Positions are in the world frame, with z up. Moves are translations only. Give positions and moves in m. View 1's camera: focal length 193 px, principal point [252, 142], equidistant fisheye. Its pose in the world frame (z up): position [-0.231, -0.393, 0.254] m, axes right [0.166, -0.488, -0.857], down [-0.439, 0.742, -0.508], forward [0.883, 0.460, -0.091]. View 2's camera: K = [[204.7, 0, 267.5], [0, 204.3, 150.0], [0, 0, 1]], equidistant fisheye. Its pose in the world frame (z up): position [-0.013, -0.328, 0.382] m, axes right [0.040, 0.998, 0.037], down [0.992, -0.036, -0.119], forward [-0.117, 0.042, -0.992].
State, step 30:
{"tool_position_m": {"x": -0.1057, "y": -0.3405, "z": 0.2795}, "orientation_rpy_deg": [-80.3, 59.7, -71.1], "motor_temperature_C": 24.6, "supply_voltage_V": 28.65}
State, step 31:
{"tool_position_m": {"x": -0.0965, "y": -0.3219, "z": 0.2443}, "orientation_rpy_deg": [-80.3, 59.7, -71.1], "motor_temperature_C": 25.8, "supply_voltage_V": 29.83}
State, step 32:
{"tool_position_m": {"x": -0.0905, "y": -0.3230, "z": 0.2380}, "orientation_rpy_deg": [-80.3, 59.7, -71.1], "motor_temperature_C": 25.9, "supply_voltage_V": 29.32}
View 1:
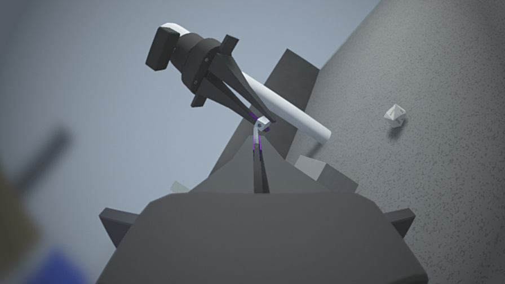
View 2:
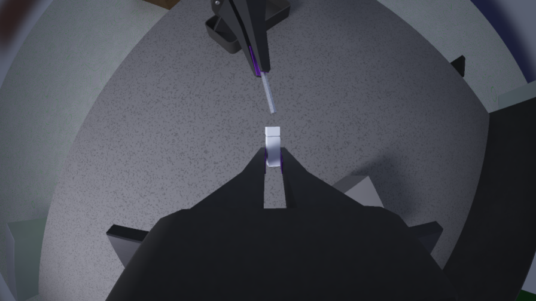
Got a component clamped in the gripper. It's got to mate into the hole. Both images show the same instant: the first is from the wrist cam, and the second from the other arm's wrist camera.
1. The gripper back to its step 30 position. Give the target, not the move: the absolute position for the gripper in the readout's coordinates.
{"x": -0.1057, "y": -0.3405, "z": 0.2795}
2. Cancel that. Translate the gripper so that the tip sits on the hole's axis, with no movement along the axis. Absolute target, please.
{"x": -0.0905, "y": -0.3243, "z": 0.2380}
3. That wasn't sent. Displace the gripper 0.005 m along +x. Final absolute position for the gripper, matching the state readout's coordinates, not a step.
{"x": -0.0855, "y": -0.3230, "z": 0.2380}
